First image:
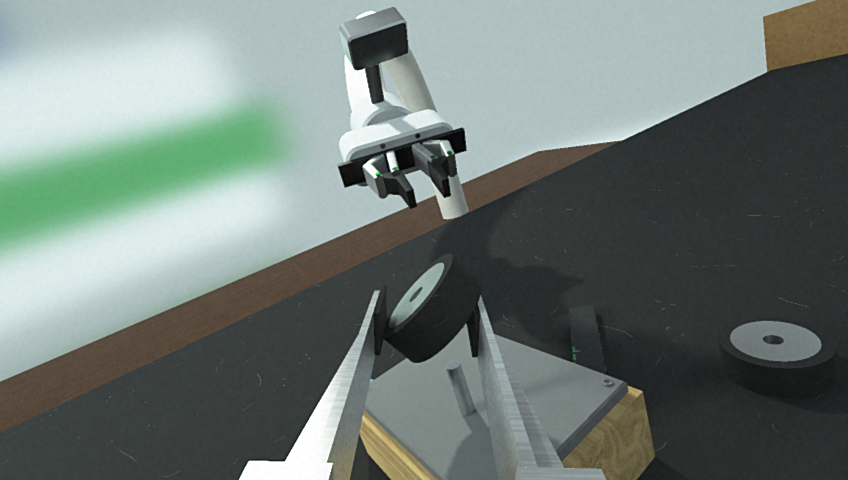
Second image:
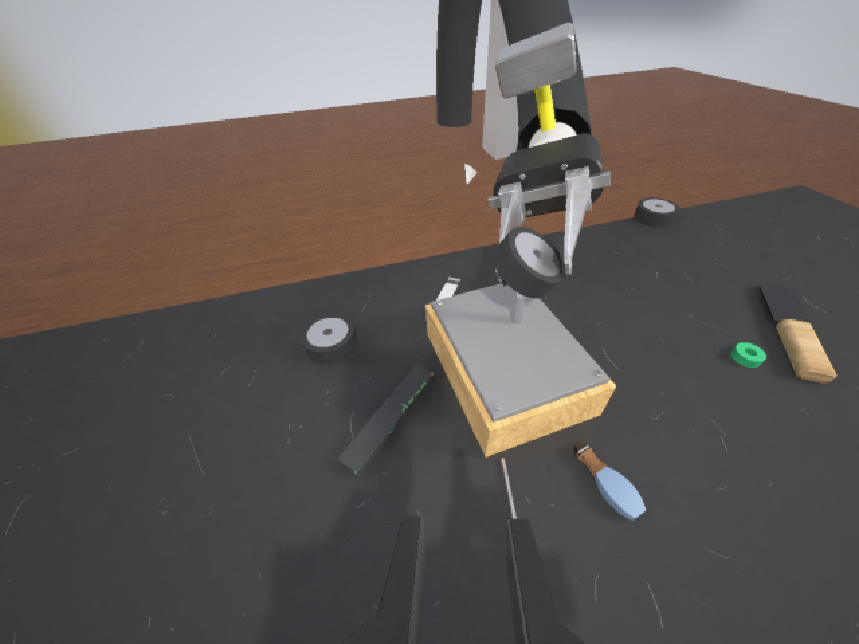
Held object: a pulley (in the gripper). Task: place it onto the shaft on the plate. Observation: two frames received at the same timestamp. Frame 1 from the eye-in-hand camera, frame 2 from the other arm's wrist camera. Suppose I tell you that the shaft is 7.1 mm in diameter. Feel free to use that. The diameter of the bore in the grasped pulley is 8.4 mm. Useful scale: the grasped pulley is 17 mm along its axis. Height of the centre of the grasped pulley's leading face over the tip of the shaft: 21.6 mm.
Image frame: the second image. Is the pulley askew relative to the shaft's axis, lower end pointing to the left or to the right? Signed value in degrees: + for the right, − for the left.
-30
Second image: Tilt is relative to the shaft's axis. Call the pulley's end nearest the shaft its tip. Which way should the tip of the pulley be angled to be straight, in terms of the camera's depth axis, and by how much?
Toward the camera, 2°
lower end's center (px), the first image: [445, 319]
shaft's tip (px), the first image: [452, 364]
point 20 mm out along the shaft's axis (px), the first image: [439, 325]
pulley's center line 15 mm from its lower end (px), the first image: [420, 297]
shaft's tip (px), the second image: [521, 295]
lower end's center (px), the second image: [520, 270]
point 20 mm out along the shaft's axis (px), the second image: [525, 272]
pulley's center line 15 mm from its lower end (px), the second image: [535, 256]
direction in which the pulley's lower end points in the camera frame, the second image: [-0.44, 0.50, 0.75]
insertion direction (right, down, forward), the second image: [0.04, 0.71, 0.70]
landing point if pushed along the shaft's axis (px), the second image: [516, 295]
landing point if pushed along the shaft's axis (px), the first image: [459, 361]
